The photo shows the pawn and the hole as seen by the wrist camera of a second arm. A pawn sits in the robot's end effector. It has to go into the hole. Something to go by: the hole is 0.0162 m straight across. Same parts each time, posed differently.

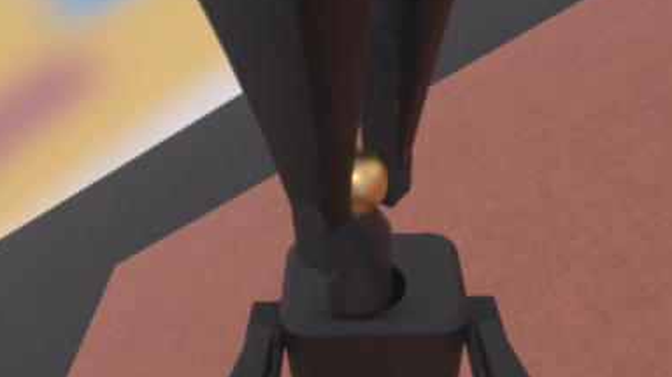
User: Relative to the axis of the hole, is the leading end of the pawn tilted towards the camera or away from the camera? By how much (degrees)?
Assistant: 3.1° away
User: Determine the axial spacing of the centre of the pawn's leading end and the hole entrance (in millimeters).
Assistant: 1.8

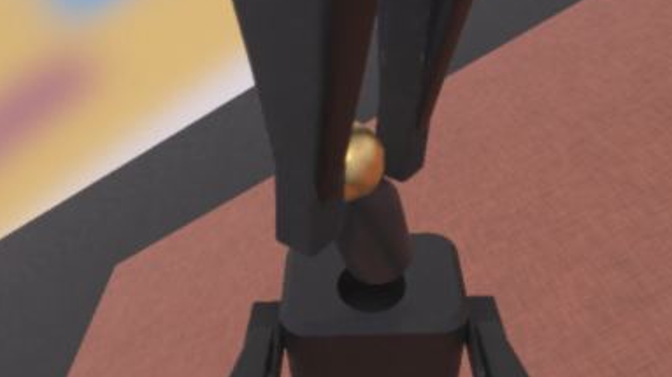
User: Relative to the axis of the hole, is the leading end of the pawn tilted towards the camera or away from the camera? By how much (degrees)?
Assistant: 15.3° away
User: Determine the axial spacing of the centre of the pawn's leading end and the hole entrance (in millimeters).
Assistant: 13.9

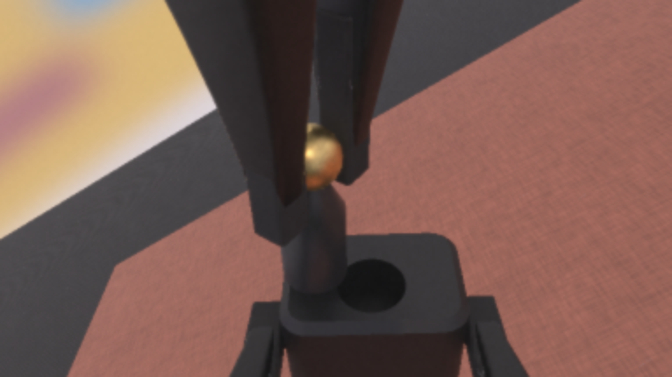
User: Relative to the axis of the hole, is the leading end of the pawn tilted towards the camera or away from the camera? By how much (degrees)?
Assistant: 0.4° away
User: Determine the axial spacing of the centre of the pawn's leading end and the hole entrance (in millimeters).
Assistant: 3.1

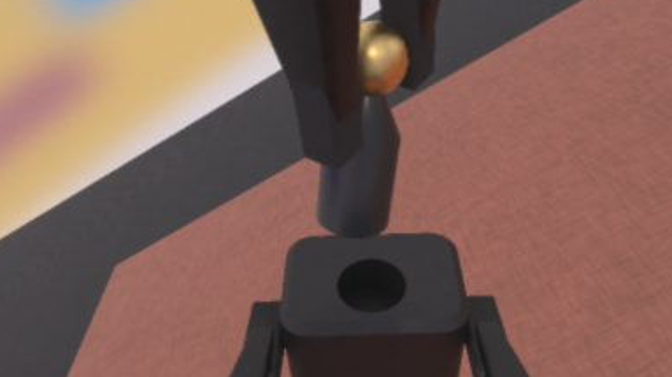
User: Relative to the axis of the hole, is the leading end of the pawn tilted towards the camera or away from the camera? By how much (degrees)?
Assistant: 13.7° towards
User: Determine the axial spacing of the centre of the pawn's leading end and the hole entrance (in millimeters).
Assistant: 23.0

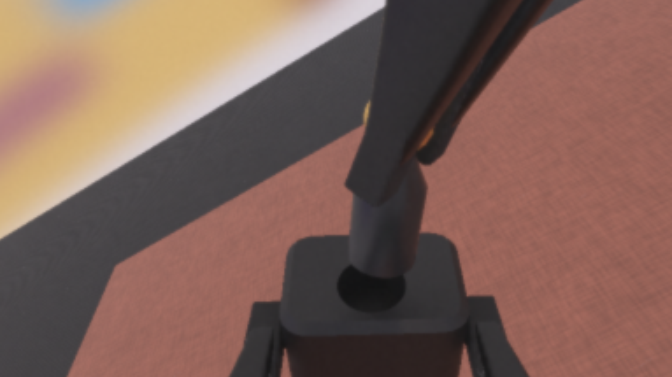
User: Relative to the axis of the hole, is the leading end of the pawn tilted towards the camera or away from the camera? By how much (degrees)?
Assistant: 7.7° towards
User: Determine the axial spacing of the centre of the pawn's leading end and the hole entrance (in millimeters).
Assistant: 11.2

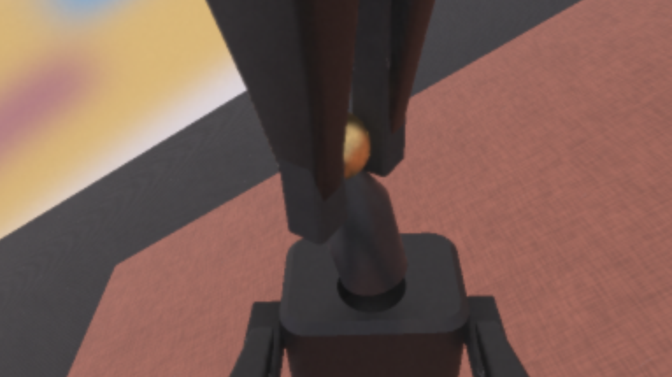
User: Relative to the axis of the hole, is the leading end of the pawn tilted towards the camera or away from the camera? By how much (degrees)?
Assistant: 2.3° towards
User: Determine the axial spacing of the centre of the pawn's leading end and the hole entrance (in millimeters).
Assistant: 10.2

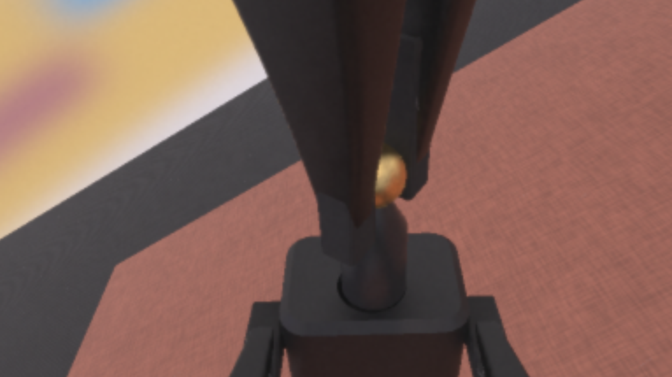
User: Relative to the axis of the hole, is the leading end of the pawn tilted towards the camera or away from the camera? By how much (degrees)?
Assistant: 0.0°
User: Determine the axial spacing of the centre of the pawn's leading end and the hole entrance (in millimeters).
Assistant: 0.2
